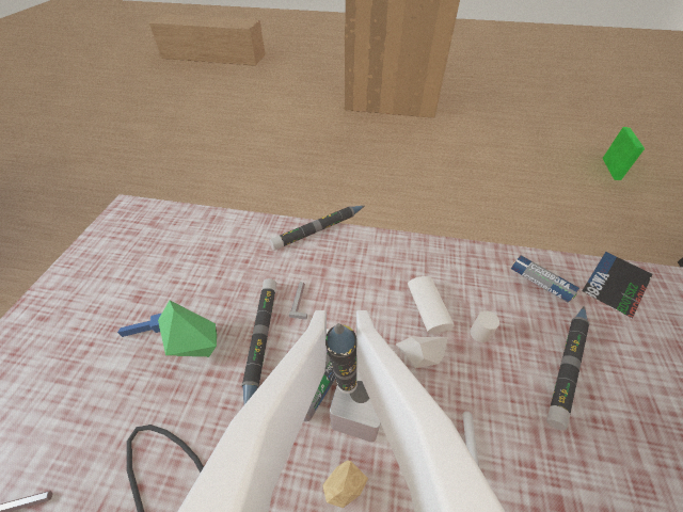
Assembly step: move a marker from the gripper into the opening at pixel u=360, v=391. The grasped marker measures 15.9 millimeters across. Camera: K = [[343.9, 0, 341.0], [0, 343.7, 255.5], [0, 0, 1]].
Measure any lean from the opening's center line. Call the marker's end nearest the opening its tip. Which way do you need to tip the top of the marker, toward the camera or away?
away
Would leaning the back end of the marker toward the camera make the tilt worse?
Yes
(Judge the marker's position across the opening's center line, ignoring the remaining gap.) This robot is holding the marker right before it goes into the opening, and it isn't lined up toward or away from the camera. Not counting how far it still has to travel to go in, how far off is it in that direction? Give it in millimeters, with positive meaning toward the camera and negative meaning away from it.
-2 mm
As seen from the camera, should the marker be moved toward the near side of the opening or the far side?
near
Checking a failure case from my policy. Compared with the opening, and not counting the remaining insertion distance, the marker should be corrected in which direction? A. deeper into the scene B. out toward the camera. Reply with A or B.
B
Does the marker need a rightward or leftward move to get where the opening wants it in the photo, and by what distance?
Rightward, 11 mm
